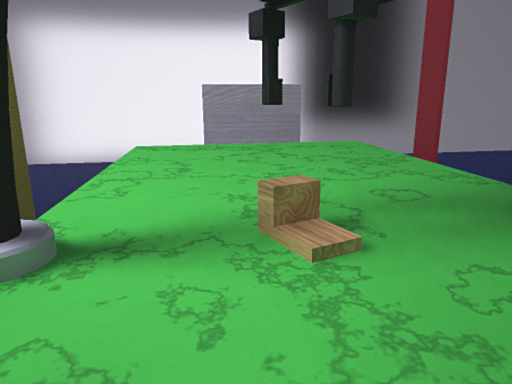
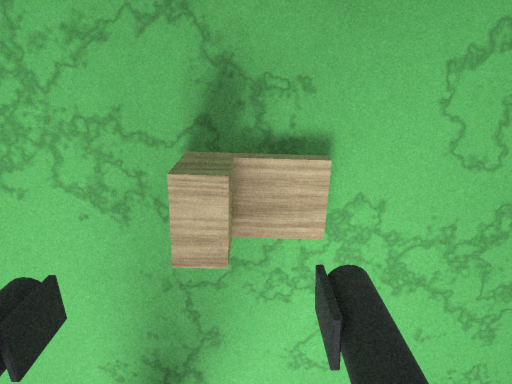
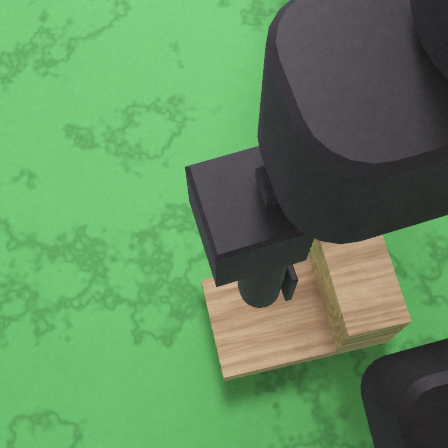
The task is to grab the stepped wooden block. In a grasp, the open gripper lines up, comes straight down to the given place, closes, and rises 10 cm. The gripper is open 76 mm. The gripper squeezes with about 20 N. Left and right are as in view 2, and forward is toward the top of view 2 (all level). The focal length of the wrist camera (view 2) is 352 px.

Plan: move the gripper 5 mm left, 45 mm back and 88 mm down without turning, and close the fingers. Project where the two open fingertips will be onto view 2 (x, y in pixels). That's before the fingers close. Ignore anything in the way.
[145, 270] and [277, 265]

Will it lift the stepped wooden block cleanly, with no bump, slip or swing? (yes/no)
no

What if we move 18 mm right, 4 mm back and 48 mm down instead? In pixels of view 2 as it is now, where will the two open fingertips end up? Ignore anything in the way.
[161, 236] and [337, 229]

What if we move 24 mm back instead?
[76, 360] and [310, 351]

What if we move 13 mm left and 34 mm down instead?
[75, 243] and [268, 235]

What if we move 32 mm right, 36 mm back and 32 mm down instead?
[193, 321] and [374, 314]
